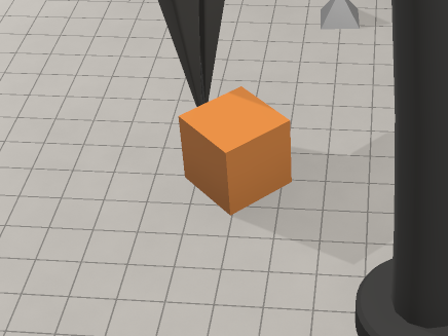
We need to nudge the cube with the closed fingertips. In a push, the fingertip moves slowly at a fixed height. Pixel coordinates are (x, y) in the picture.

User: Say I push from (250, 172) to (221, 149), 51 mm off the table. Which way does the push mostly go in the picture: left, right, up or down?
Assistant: left

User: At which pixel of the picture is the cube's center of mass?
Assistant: (235, 149)

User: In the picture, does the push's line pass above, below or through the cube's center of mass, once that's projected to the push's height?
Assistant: Below it

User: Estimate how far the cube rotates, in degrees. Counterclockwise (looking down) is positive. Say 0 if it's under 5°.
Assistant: -13
